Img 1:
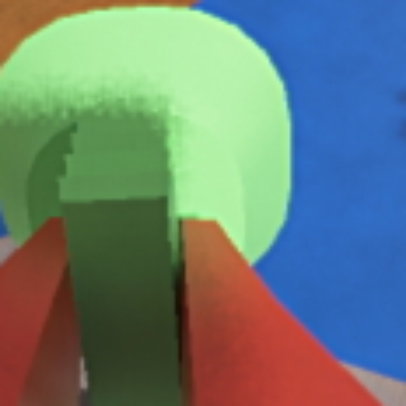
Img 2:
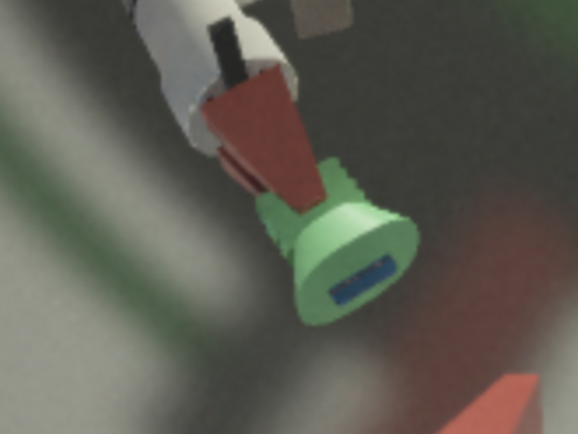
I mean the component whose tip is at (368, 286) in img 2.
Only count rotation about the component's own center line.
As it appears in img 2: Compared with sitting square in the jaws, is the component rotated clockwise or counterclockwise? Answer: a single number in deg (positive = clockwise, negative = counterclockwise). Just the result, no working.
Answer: 4
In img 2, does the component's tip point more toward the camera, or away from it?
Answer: toward
